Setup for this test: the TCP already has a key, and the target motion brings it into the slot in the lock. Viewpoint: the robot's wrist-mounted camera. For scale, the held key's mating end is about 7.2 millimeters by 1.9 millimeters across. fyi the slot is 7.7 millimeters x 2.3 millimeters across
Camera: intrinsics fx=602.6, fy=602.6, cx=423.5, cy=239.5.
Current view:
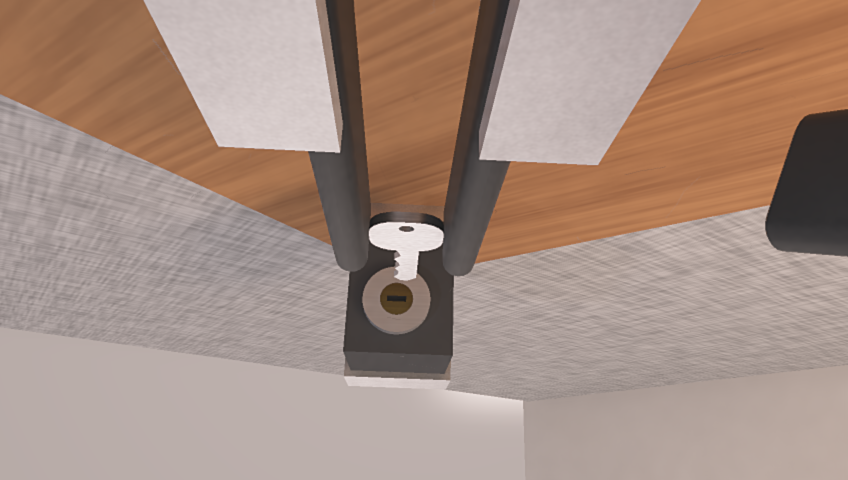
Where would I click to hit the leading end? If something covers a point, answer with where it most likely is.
(404, 277)
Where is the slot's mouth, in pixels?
(396, 298)
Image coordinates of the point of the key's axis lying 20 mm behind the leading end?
(405, 255)
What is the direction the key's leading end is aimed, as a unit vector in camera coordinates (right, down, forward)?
[-0.04, 0.37, 0.93]
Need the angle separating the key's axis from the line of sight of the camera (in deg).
18
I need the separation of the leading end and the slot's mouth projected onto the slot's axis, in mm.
48.5
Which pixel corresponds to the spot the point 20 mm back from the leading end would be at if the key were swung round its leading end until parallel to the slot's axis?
(405, 255)
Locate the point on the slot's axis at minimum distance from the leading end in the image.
(396, 255)
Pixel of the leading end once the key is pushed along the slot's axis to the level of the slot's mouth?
(402, 316)
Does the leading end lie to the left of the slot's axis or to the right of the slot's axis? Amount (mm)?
2.5 mm right
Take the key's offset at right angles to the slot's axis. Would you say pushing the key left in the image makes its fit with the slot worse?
No
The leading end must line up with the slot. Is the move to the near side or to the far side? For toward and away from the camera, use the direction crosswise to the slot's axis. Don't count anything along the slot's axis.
far side
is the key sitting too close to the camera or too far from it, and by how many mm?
too close to the camera, 7.2 mm
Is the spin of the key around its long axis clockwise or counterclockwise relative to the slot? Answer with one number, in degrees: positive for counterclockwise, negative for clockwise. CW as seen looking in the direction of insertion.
0
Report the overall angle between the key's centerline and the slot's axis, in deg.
0
